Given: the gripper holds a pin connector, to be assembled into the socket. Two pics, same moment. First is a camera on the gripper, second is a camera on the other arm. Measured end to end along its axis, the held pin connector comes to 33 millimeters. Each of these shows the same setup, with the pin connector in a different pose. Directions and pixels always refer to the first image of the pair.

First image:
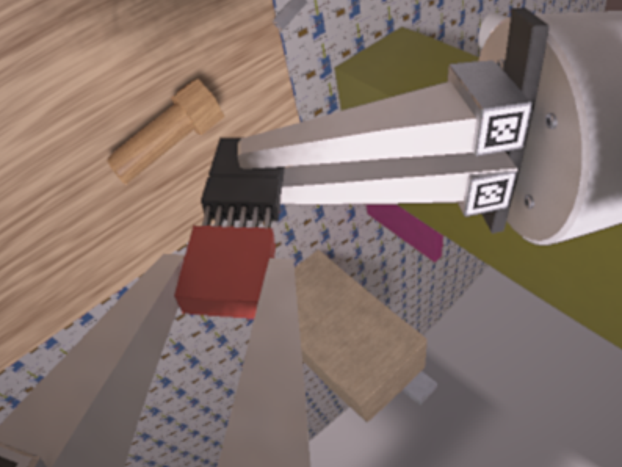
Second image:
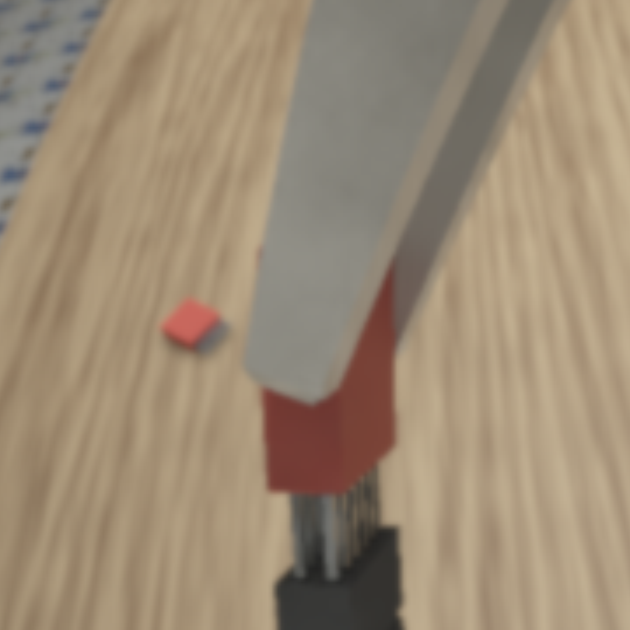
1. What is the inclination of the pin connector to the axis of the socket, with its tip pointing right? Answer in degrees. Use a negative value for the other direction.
0
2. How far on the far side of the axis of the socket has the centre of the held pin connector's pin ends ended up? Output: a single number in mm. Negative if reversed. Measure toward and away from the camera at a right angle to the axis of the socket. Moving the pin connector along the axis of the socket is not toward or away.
0
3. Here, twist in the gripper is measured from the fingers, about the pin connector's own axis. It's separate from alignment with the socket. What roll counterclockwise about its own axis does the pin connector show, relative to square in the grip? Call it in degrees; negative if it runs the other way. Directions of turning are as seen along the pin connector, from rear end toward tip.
0
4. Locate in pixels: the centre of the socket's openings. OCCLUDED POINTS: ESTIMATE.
x=239, y=211

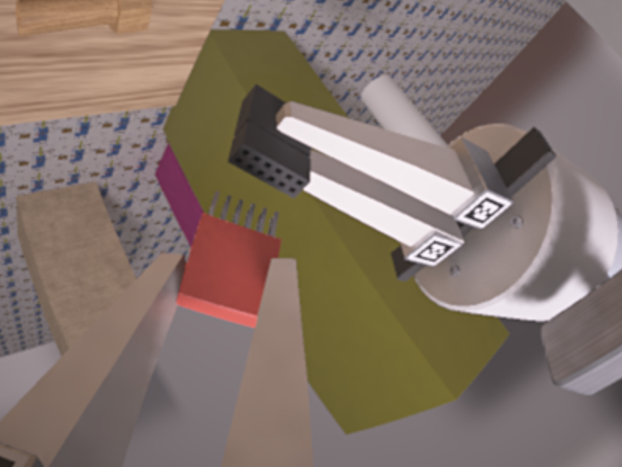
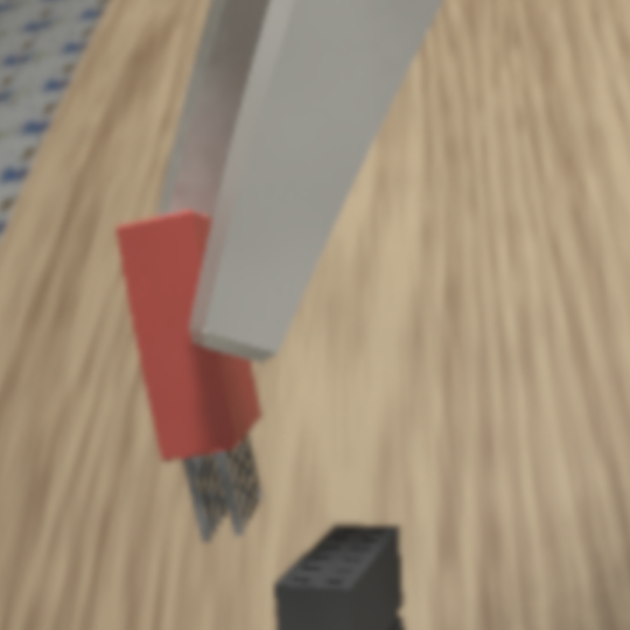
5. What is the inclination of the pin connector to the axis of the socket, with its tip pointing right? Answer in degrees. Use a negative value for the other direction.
5
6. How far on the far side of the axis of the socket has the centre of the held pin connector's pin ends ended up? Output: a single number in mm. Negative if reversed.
11
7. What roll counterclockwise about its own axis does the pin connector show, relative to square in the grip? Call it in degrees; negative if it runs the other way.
-23
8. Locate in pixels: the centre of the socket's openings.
x=269, y=172

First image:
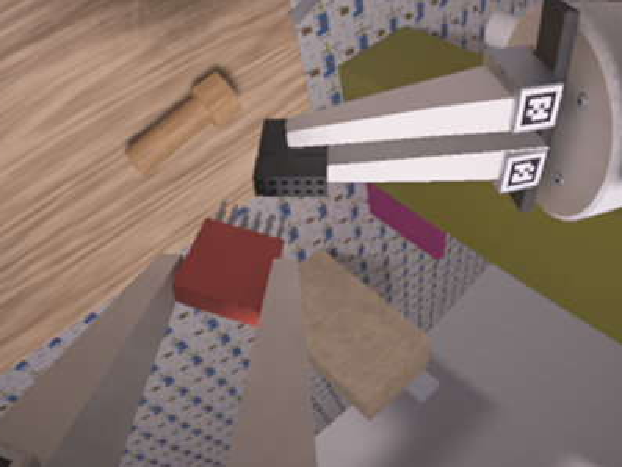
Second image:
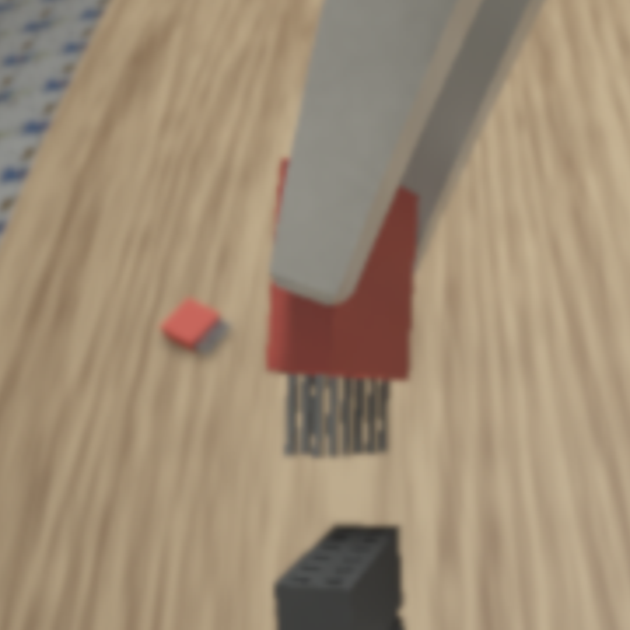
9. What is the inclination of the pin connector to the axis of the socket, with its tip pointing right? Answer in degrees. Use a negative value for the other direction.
10
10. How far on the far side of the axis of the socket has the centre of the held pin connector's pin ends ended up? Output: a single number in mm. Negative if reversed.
5
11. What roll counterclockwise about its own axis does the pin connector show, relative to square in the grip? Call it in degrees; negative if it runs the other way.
-10
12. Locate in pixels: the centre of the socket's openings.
x=290, y=187
